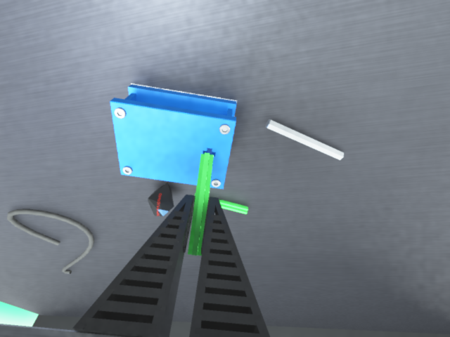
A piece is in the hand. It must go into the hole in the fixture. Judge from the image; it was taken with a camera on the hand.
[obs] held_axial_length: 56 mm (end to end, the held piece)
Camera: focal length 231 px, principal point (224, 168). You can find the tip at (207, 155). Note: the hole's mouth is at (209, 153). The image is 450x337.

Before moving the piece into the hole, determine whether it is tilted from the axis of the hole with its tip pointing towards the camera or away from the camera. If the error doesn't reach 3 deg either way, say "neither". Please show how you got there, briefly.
If it were straight, the piece would be seen about 33° from end-on
It's seen about 71° from end-on
Its tail end leans 71 - 33 = 38° away from the camera, so its tip points towards the camera
Final answer: towards

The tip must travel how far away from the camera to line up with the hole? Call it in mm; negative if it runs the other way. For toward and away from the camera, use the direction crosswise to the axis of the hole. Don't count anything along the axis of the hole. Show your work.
Tip at (207, 155), hole at (209, 153)
Gap along the axis ≈ 4.7 mm
Pushed straight in, it lands at (208, 150)
Its miss has a component of 2.4 px towards the camera
Scale that way ≈ 1.38 px/mm
Offset = 2.4 / 1.38 = 1.7 mm
Final answer: 1.7

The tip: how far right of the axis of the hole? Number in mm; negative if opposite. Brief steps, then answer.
Tip at (207, 155), hole at (209, 153)
Gap along the axis ≈ 4.7 mm
Pushed straight in, it lands at (208, 150)
Its miss has a component of 1.4 px left
Scale that way ≈ 1.64 px/mm
Offset = 1.4 / 1.64 = 0.9 mm
Final answer: -0.9

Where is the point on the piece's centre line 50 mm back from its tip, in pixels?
(196, 243)

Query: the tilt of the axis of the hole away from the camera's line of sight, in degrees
33 deg

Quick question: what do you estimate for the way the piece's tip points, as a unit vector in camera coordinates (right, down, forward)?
[0.10, -0.95, 0.28]

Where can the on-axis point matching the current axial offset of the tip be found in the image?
(208, 157)

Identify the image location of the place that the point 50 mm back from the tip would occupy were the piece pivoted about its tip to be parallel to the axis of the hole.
(194, 219)

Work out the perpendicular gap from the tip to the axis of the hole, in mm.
2.0 mm
